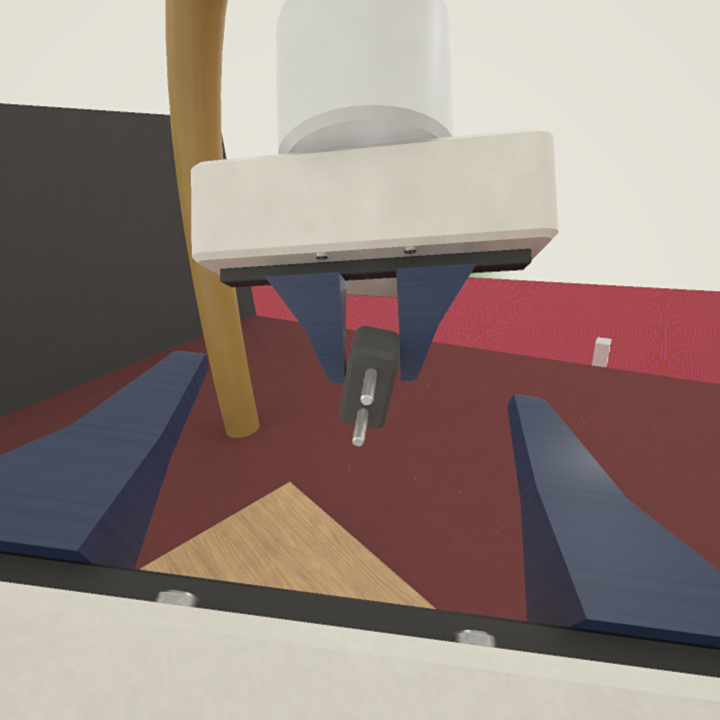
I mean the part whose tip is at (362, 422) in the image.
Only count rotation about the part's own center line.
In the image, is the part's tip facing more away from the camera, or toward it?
toward
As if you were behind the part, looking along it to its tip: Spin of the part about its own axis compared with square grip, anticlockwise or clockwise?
anticlockwise
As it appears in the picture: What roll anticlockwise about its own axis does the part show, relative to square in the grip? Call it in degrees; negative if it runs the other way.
-14
